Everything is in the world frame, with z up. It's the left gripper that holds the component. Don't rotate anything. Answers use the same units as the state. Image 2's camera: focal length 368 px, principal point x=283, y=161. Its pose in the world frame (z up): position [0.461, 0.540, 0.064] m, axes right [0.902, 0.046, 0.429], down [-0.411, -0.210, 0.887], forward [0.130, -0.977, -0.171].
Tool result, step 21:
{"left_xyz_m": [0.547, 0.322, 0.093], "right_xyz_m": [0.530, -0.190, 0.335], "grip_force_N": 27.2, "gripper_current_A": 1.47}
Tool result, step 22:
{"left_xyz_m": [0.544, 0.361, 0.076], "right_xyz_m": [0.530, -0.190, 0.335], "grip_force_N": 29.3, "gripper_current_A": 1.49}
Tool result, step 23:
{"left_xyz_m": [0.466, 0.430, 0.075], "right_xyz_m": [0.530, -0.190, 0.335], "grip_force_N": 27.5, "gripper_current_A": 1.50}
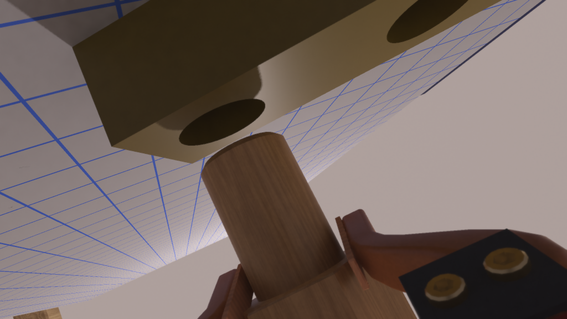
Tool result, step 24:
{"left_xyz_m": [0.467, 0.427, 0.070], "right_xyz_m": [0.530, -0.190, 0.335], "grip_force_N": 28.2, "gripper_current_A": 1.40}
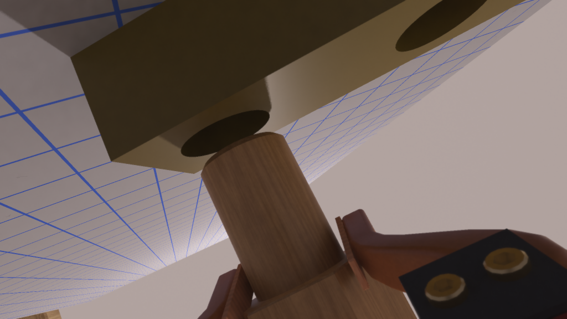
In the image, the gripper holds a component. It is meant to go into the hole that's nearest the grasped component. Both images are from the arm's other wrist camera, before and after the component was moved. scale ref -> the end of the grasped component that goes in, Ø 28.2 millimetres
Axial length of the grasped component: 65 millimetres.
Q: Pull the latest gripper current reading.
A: 1.40 A

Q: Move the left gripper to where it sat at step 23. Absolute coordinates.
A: [0.466, 0.430, 0.075]
